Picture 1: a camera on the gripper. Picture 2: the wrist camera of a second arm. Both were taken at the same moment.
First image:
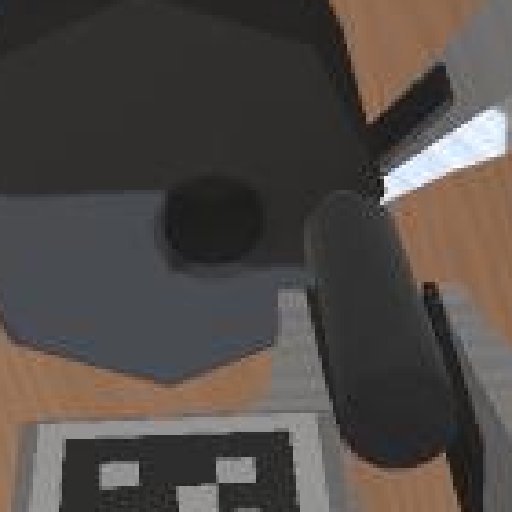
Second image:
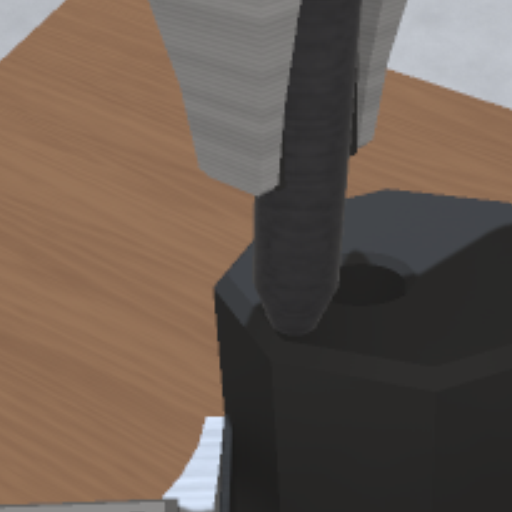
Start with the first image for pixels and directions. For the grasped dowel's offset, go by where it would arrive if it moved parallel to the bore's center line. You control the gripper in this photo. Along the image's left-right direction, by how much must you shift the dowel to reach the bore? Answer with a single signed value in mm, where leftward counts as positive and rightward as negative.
+11.9 mm

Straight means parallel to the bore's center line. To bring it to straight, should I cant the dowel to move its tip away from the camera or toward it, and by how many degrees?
Tip toward the camera, 7°

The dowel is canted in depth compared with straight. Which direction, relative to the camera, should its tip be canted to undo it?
Toward the camera

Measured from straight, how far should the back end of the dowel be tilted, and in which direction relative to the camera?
7°, away from the camera
